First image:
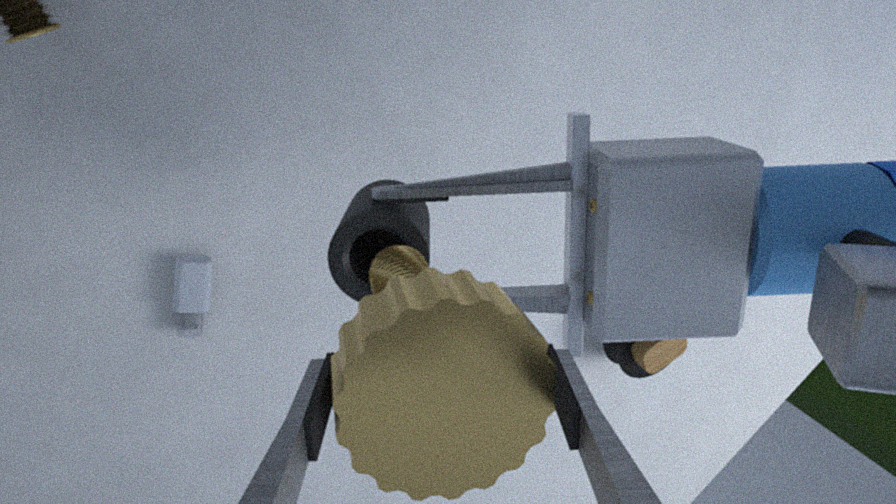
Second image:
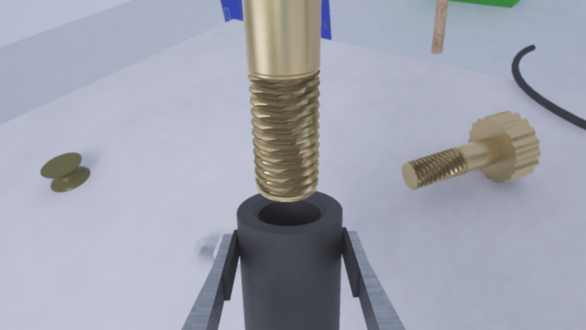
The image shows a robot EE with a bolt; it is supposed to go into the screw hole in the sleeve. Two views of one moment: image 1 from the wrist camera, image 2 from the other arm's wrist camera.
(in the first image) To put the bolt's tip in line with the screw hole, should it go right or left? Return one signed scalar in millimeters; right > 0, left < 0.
-7.2
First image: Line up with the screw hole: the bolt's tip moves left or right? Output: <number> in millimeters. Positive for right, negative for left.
-7.2
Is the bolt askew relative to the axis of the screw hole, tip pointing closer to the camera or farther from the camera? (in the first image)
farther
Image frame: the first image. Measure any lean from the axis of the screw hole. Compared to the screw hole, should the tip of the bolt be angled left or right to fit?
Right.
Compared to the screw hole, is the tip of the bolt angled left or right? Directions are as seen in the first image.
Left.
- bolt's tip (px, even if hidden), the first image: (398,271)
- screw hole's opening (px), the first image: (378,260)
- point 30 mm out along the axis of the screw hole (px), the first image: (370,292)
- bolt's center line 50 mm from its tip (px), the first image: (423,337)
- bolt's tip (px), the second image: (287,185)
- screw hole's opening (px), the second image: (289,208)
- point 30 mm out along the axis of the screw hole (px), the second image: (287,122)
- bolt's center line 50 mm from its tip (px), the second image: (282,17)
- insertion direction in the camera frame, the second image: [0.02, 0.94, 0.33]
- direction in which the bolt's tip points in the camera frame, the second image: [0.02, 0.87, 0.50]
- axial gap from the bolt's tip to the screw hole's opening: 11.5 mm
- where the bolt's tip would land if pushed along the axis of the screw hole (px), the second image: (288,218)
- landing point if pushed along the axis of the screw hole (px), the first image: (399,260)
